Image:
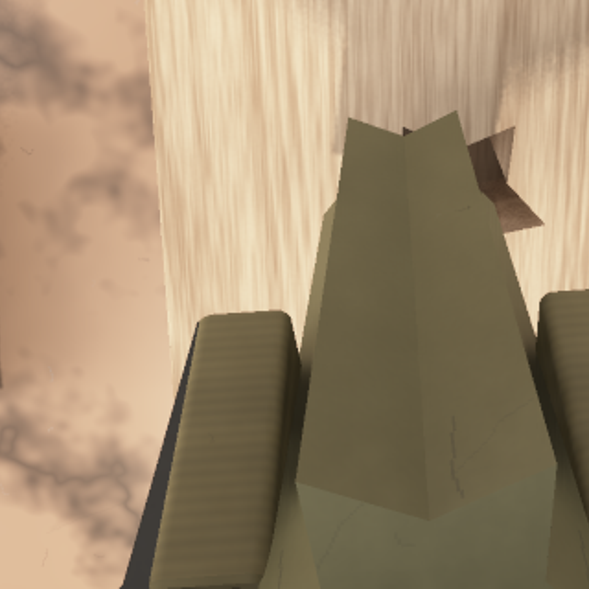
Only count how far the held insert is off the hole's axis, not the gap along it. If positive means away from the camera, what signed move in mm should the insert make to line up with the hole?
+8 mm
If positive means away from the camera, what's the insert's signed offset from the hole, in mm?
-8 mm
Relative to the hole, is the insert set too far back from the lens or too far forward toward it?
Too far forward toward the lens, 8 mm.
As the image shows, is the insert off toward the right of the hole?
No
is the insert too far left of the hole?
yes
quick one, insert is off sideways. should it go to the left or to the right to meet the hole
to the right
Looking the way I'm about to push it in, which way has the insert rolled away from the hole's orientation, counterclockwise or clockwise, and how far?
Counterclockwise, 3.7°.
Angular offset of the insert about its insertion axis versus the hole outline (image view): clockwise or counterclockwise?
counterclockwise
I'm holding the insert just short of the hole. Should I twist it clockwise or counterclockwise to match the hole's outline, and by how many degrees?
Clockwise, 3.7 degrees.
